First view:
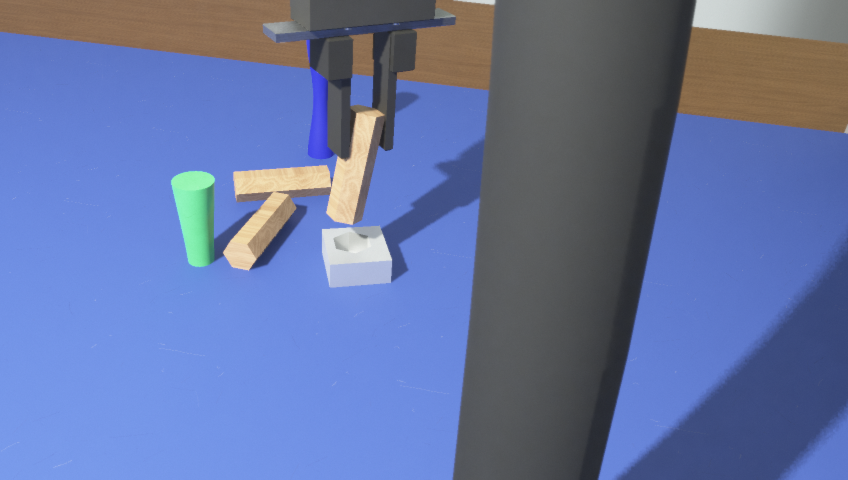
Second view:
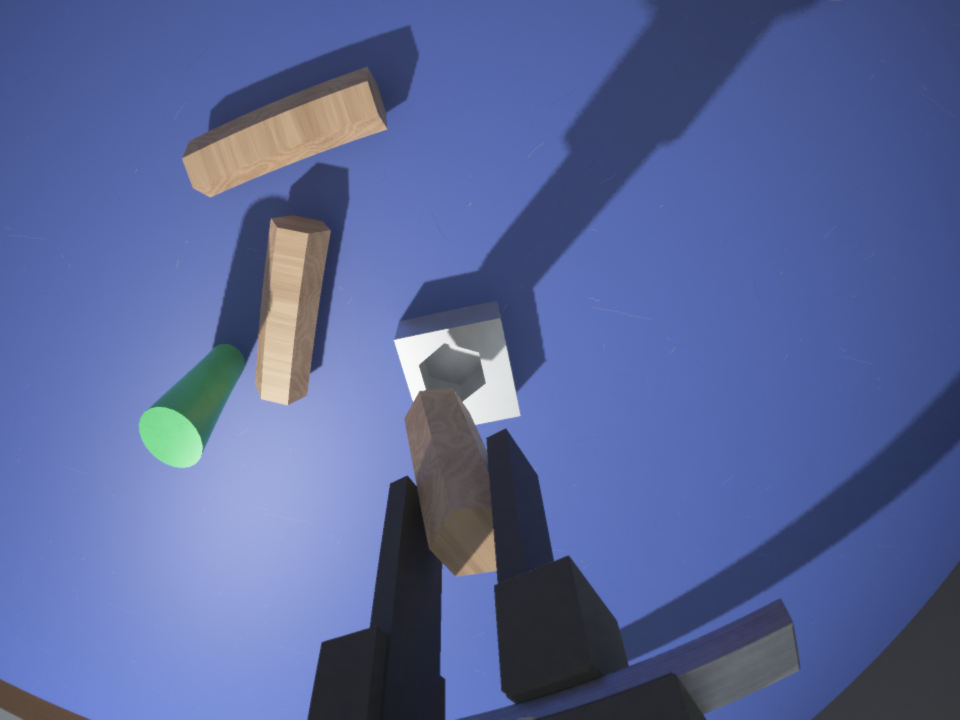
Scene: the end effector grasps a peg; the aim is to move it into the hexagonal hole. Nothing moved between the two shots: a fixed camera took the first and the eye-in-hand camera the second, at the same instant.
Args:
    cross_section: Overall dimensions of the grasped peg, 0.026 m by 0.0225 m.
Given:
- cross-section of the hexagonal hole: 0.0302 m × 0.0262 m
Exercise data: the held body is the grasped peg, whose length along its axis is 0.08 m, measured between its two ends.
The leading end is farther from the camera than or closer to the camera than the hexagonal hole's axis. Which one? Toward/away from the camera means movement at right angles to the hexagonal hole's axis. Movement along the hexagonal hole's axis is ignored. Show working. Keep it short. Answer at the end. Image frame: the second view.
The second view: leading end at (437, 415), hexagonal hole at (452, 374)
The first view: leading end at (344, 216), hexagonal hole at (352, 242)
Let g be the gap along the axis, d the offset away from the second view's camera, and s the offset to the right in the second view
s ≈ -5.6 mm
In the second view it looks 16.4 mm out along the axis: 0.48 g + 0.88 d + 0.02 s = 16.4
In the first view it looks 18.2 mm out along the axis: 0.84 g - 0.53 d - 0.06 s = 18.2
Solving: g = 24.6 mm, d = 5.3 mm
So: Farther
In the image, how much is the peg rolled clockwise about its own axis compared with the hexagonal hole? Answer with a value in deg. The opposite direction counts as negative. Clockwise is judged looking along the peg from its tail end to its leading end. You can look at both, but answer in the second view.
-18
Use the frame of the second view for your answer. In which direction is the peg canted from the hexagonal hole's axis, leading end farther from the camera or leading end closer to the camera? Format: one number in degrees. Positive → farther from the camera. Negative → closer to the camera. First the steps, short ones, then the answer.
Leading end at (437, 415)
50 mm back along its center line: (458, 483)
If it were straight, that would be at (432, 501)
The difference has a component of 16.5 px closer to the camera
At about 2.38 px/mm, that's 16.5 / 2.38 = 6.9 mm
Its tail end leans asin(6.9 / 50) = 8° that way, so its leading end points farther from the camera
So: 8
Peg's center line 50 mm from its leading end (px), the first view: (358, 151)
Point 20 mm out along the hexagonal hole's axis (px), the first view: (352, 219)
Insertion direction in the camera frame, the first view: [-0.07, 0.85, 0.53]
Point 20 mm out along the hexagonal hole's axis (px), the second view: (452, 398)
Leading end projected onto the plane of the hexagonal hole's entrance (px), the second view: (439, 384)
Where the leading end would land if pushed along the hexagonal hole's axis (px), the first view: (343, 245)
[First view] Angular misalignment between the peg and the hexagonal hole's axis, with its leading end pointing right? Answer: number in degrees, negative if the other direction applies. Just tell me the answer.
-10
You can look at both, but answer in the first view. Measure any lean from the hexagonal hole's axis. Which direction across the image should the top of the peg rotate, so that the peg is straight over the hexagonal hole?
Left
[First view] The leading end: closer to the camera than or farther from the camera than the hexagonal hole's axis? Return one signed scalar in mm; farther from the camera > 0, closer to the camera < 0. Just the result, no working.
-4.7
